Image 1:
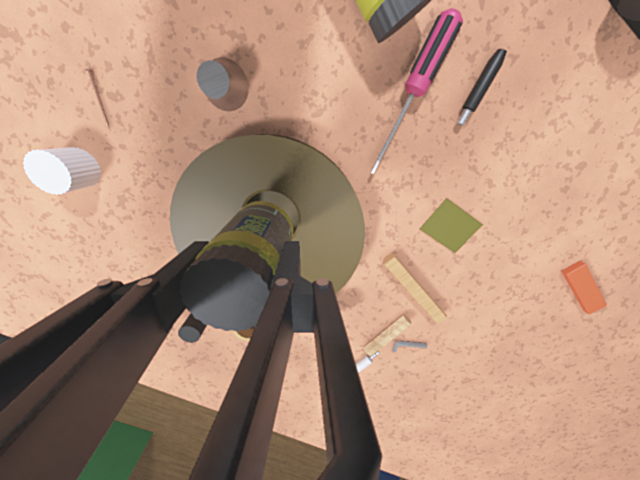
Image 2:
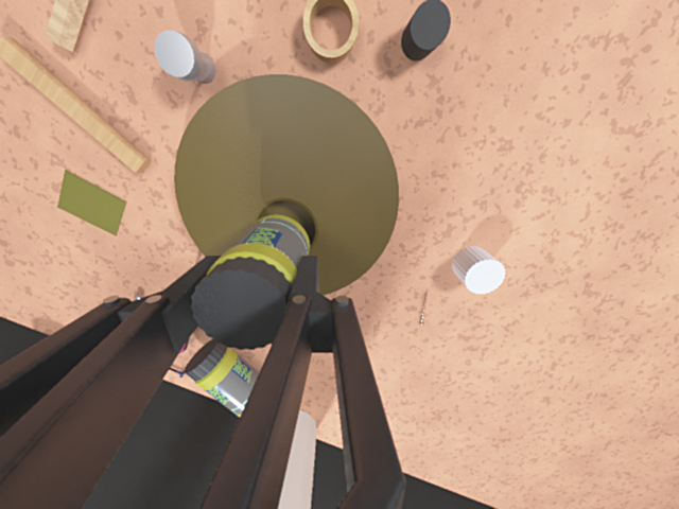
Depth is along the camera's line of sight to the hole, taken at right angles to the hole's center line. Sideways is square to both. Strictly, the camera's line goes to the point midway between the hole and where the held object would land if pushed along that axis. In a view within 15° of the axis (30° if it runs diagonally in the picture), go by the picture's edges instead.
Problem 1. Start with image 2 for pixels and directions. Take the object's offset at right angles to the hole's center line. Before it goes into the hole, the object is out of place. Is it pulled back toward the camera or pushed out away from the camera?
Pushed out
